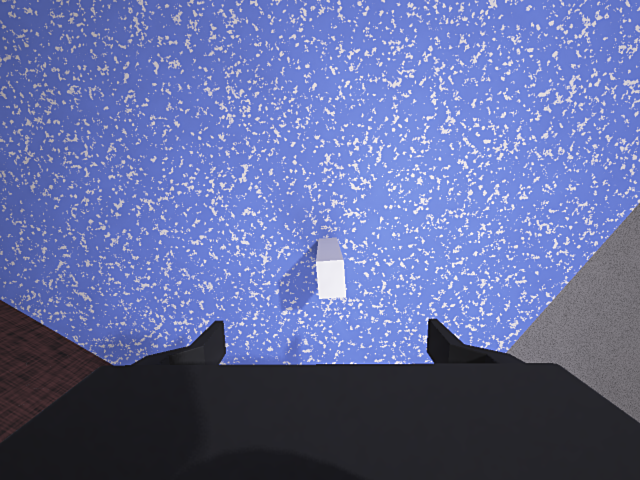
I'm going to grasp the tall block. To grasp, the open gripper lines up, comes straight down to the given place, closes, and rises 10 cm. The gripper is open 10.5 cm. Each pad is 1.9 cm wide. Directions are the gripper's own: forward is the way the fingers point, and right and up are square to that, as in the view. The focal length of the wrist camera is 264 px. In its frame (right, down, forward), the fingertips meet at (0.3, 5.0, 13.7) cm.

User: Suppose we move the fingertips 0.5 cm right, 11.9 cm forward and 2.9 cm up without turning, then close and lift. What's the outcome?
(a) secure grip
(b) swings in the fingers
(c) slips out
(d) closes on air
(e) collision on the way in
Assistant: d
